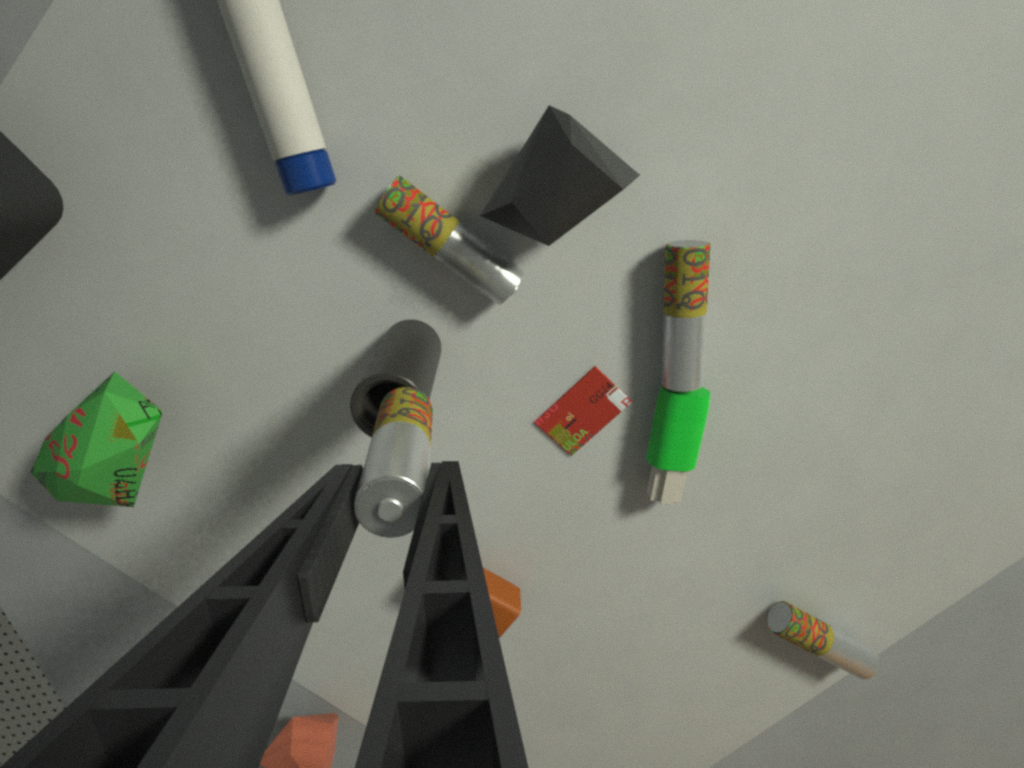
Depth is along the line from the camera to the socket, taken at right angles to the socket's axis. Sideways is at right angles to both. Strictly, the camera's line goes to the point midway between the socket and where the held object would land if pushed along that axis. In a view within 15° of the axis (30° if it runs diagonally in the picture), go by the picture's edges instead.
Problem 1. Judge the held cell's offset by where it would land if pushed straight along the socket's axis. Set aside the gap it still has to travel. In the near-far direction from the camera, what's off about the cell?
It's too near the camera.
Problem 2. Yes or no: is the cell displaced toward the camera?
Yes
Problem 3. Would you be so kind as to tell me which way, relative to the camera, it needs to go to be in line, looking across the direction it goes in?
Away from the camera
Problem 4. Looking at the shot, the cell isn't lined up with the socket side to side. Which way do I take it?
Left
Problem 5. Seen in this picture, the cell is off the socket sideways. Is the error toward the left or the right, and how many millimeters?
Toward the right, 5 mm
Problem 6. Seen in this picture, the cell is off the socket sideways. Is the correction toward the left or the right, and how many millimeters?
Toward the left, 5 mm
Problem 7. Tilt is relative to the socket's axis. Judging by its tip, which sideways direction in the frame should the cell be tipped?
Right
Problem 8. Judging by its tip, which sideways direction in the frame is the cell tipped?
Left
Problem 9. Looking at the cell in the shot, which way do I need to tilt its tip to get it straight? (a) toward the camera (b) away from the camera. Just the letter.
a
